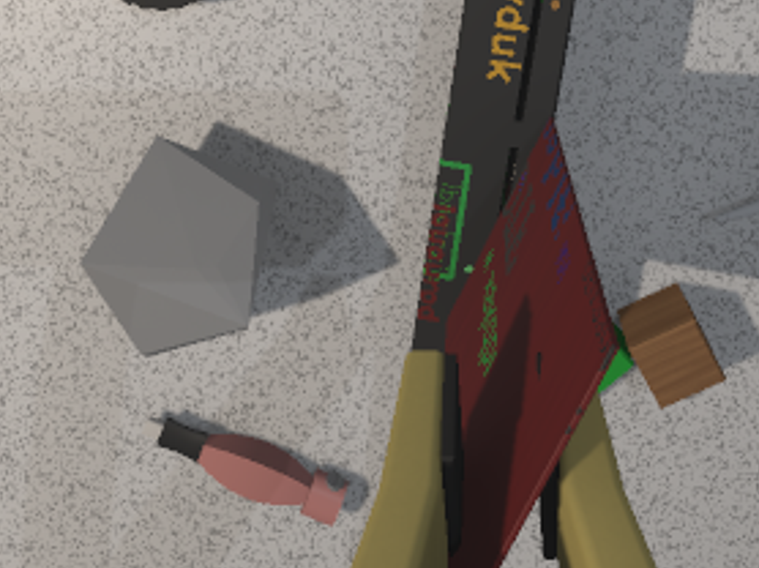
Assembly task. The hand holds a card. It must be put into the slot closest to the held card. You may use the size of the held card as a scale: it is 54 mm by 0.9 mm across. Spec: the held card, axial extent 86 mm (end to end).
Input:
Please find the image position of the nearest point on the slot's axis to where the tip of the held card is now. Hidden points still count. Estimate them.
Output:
(495, 264)
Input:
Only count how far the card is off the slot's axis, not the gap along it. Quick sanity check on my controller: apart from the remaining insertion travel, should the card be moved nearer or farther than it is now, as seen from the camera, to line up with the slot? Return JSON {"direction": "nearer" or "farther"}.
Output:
{"direction": "farther"}
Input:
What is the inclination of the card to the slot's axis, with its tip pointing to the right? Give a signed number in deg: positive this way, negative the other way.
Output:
0
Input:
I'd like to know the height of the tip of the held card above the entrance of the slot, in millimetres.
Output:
1.4 mm
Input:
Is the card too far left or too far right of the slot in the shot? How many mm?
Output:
Right, 1.3 mm
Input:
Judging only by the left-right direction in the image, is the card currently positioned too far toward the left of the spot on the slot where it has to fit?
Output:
No
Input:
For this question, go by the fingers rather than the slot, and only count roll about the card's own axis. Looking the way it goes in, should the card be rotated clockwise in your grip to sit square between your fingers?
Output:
No
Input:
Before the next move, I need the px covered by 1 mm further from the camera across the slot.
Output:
4.1
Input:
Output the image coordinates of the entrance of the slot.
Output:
(495, 261)
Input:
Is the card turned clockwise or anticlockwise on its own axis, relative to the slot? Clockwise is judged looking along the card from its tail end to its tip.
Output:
Clockwise
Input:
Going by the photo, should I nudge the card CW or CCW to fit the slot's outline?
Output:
Nudge it 17° CCW.
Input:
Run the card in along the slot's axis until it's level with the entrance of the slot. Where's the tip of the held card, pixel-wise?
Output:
(499, 217)
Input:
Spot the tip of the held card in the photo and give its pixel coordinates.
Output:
(499, 220)
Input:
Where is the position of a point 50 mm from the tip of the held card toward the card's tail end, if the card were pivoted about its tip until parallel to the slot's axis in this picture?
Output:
(505, 353)
